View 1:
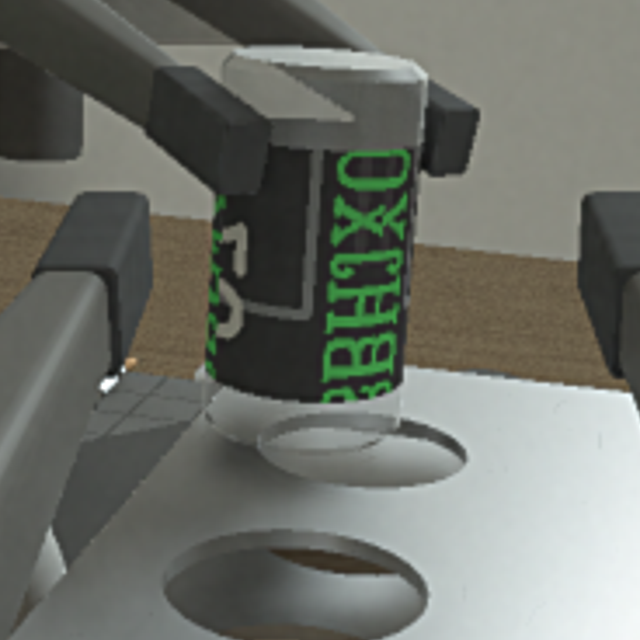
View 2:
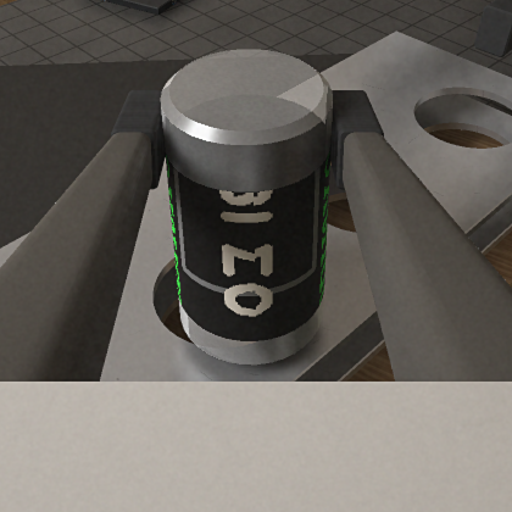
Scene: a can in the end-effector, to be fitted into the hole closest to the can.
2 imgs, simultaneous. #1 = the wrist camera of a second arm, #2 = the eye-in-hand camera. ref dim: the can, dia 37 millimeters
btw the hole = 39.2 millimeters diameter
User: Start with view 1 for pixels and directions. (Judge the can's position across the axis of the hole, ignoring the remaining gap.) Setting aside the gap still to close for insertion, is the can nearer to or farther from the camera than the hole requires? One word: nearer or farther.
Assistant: farther
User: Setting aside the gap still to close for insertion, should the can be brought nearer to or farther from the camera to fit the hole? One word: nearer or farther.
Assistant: nearer
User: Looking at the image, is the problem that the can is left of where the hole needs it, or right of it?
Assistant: It's left of it.
